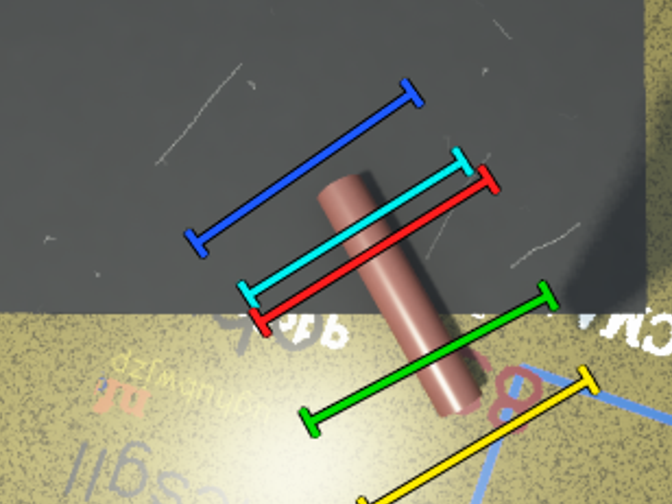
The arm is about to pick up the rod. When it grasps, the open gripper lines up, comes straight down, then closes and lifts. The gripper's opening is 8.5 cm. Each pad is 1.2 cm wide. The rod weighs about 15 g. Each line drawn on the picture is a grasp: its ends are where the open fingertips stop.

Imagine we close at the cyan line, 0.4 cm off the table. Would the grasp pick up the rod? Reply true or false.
true
